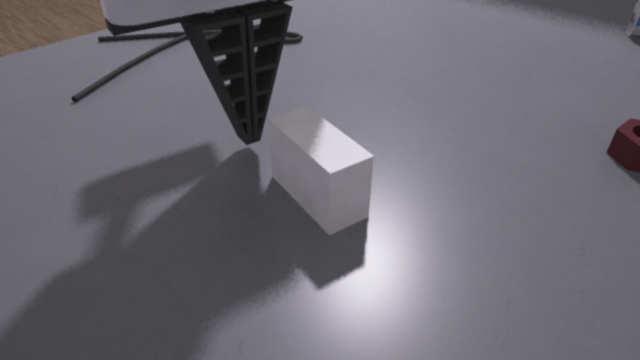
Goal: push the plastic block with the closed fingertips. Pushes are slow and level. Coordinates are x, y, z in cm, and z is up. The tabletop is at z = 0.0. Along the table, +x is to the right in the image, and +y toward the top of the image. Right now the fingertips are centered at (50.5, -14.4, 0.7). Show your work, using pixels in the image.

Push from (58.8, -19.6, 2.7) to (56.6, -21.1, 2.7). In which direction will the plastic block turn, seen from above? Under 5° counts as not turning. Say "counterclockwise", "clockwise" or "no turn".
Center of mass: (317, 167)
Path: (399, 160) to (357, 178)
Looking along the push, its line passes 2.7 cm left of the center of mass.
Pushing on the left turns it clockwise.
Answer: clockwise
